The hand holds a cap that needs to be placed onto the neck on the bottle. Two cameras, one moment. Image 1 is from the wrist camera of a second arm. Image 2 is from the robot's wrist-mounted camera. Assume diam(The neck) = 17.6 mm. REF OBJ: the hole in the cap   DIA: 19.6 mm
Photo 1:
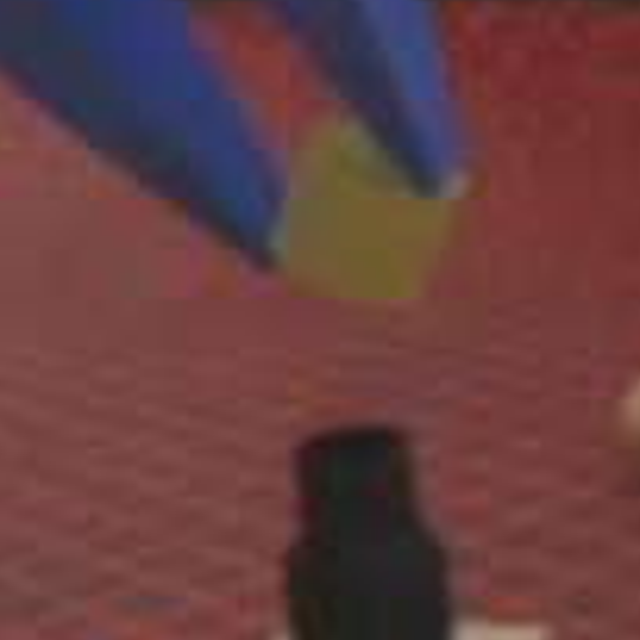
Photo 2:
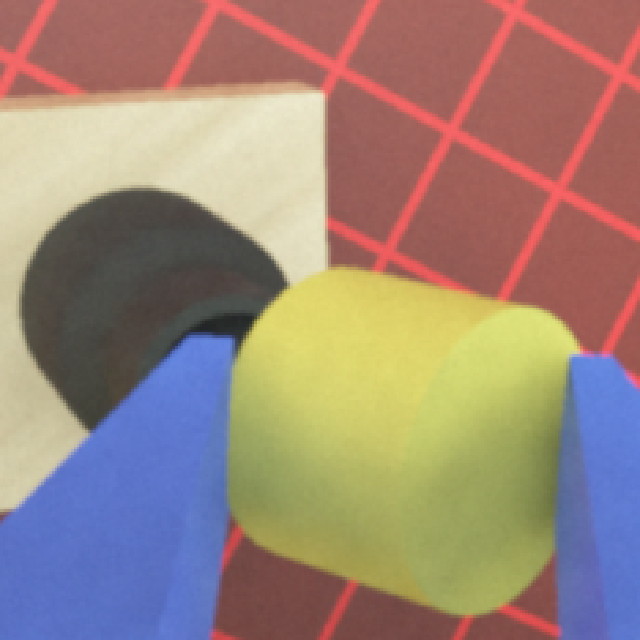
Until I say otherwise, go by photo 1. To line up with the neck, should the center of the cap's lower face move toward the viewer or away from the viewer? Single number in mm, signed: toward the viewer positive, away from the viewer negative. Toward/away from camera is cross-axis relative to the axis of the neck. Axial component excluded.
4.5
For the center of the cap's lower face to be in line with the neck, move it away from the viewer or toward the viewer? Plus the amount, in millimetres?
Toward, 4.5 mm
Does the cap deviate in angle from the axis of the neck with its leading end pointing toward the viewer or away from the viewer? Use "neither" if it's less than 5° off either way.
Away
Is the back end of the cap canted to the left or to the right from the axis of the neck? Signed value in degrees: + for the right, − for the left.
26
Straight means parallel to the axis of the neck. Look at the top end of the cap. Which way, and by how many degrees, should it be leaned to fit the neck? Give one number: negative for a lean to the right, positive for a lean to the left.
+26°
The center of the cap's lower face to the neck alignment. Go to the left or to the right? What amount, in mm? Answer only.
Left, 2.2 mm
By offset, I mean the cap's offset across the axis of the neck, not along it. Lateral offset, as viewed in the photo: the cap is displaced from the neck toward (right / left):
Right
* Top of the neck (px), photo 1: (350, 441)
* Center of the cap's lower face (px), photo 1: (345, 267)
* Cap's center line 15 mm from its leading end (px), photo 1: (380, 177)
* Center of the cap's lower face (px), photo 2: (321, 410)
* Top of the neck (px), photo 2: (231, 390)
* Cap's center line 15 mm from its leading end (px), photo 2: (469, 452)
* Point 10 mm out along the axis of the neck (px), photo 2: (263, 420)
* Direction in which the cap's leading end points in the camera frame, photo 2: [-0.80, -0.12, 0.59]
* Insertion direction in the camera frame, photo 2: [-0.40, -0.13, 0.91]
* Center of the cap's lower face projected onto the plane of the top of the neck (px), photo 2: (235, 336)
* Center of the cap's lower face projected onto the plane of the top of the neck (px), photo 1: (364, 431)
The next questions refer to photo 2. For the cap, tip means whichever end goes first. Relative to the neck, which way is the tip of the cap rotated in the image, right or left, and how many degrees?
Left, 29 degrees
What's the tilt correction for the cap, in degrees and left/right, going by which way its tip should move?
29° right
